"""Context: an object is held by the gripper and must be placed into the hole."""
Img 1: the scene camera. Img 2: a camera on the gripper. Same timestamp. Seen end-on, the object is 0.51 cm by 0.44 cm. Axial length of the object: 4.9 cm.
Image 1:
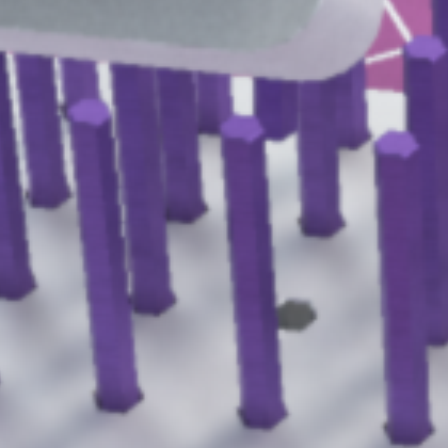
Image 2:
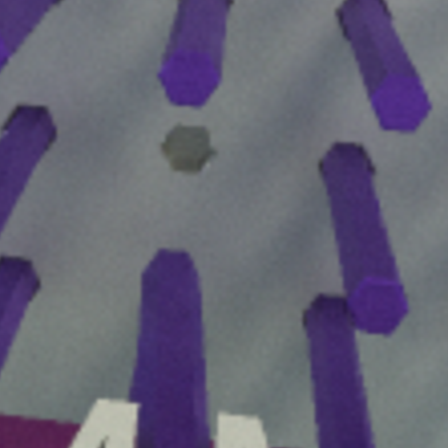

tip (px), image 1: [274, 130]
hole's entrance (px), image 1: [292, 314]
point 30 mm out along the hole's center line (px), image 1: [280, 120]
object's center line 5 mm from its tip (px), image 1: [274, 96]
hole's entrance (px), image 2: [187, 150]
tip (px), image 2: [171, 274]
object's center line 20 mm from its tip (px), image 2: [171, 353]
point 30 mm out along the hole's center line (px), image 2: [174, 233]
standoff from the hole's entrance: 3.13 cm
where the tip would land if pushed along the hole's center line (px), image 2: [185, 180]
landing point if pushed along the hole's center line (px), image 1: [288, 333]

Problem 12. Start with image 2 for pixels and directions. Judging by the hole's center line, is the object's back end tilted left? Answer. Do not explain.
no

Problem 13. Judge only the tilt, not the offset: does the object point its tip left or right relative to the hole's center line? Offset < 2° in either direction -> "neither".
left

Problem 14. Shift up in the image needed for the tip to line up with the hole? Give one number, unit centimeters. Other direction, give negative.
0.32

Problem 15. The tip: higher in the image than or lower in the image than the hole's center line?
lower

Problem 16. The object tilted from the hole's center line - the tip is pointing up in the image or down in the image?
down
